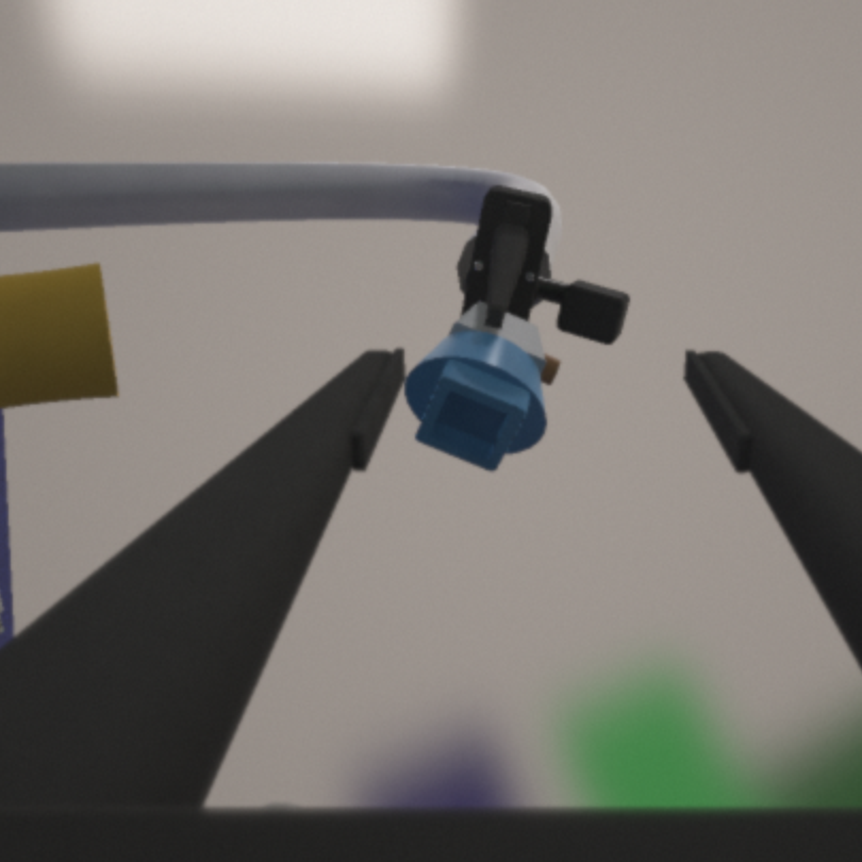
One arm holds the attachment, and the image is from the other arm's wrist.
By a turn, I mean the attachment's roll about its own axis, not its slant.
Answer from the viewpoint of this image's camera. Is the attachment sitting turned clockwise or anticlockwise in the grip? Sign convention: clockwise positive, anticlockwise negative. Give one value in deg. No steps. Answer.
12
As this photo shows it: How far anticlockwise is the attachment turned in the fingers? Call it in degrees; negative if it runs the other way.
-12
